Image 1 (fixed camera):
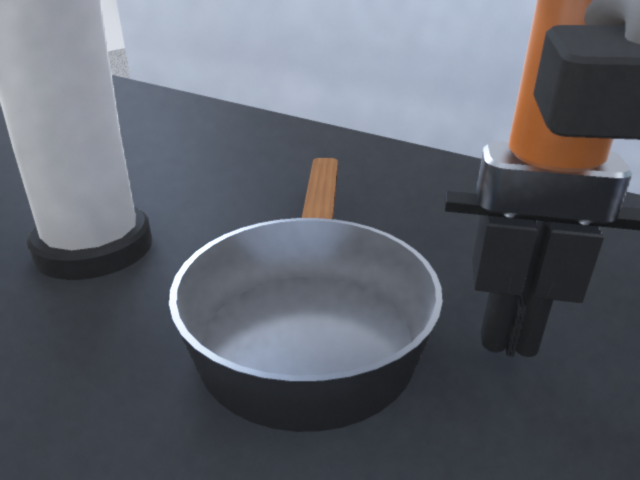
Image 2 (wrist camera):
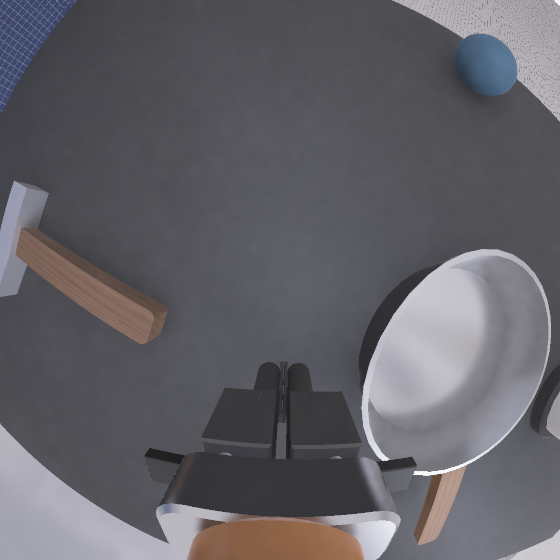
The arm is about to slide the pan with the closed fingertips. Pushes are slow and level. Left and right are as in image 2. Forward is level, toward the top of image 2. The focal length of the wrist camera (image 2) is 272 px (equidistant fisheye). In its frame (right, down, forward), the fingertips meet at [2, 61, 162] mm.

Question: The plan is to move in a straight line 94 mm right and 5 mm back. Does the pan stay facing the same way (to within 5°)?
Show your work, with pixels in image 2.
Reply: The push goes from [283, 377] to [422, 376].
In image 2, it goes mostly right.
The center of mass is at [452, 372].
The push's line passes through the center of mass.
Pushing right, through the center of mass, slides it with almost no turn.
Answer: Yes.

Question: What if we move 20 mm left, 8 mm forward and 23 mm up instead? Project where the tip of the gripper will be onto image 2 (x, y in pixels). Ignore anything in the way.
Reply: [246, 381]
